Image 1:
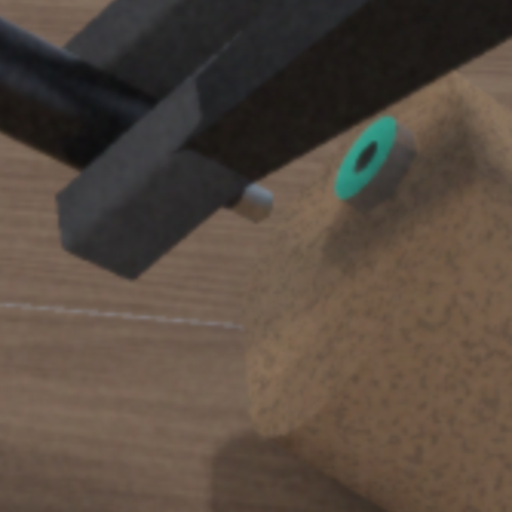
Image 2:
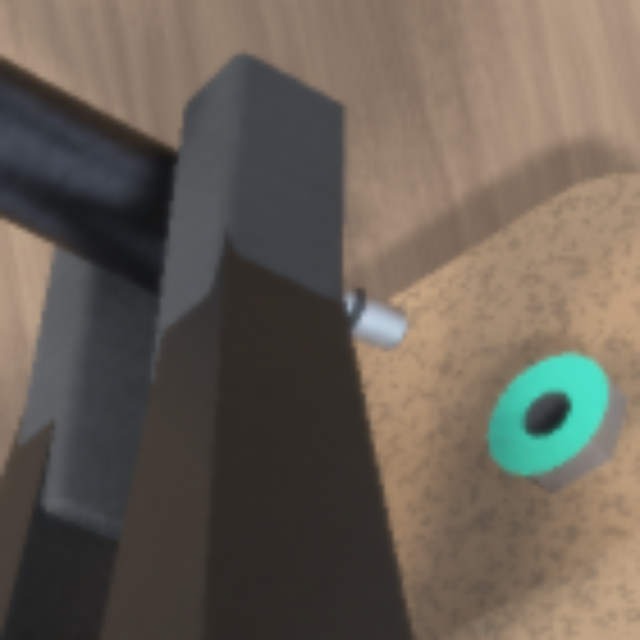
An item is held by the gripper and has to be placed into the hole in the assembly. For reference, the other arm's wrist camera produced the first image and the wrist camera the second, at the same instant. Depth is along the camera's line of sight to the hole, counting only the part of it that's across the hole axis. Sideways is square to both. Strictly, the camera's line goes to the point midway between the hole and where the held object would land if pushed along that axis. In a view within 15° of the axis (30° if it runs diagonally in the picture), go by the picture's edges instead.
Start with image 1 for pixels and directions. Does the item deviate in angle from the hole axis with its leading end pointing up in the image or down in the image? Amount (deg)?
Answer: up, 5°
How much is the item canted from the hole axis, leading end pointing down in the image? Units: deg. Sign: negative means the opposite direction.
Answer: -5
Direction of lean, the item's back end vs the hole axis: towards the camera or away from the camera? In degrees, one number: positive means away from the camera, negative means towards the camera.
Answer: -15
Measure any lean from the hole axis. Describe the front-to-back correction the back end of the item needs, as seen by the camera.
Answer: Leaning away from the camera
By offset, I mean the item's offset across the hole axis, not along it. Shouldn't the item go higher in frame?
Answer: Yes
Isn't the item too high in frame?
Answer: No
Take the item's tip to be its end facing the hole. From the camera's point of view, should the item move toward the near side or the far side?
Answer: Toward the far side.
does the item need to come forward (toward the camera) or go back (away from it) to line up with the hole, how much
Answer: back, 3.2 mm
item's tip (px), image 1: (264, 208)
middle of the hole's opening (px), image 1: (365, 157)
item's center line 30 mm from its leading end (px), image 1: (24, 87)
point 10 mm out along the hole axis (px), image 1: (288, 105)
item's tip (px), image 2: (397, 332)
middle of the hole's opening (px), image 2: (547, 413)
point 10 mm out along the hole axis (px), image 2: (466, 342)
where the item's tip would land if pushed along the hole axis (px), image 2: (453, 380)
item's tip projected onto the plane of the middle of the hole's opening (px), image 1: (320, 245)
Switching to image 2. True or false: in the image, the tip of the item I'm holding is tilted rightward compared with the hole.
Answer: True
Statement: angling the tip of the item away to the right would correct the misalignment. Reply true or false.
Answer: false
